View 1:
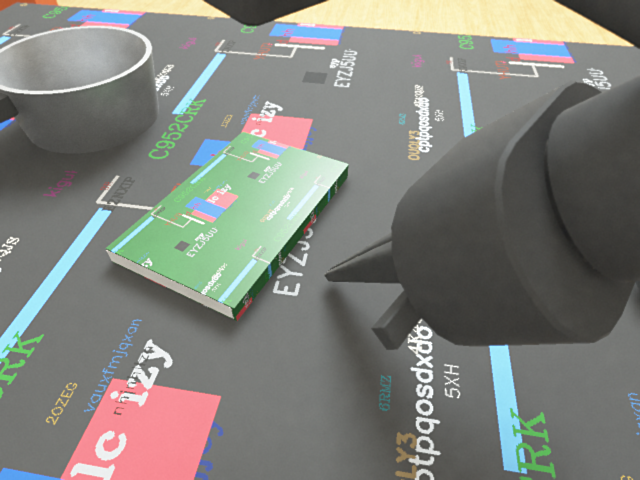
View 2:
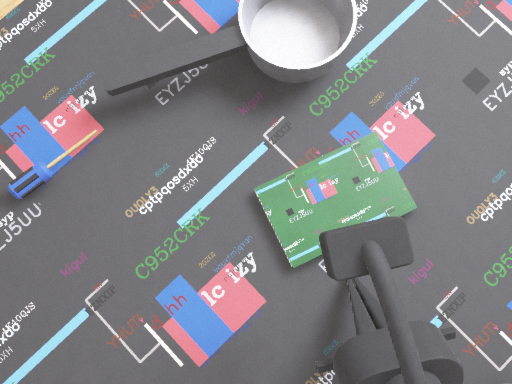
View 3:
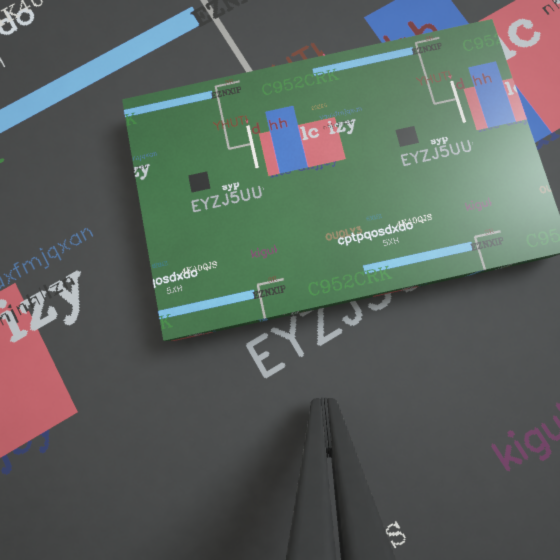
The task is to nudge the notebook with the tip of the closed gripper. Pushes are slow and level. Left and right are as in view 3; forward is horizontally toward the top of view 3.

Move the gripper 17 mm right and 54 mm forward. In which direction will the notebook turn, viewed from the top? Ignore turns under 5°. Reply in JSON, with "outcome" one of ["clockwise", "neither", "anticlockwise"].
{"outcome": "anticlockwise"}

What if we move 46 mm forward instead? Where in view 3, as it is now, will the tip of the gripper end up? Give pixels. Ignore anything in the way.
(321, 263)

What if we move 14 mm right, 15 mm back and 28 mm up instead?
(387, 479)

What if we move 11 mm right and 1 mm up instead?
(359, 402)
